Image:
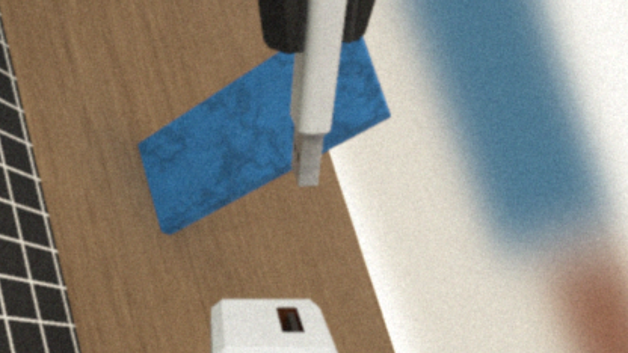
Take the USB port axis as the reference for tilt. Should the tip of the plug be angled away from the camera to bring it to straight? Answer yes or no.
no

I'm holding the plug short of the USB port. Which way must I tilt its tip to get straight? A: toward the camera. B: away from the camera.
A

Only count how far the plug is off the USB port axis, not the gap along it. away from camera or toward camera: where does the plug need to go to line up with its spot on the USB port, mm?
toward camera, 28.6 mm

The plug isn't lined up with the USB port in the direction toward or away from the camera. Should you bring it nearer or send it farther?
Nearer
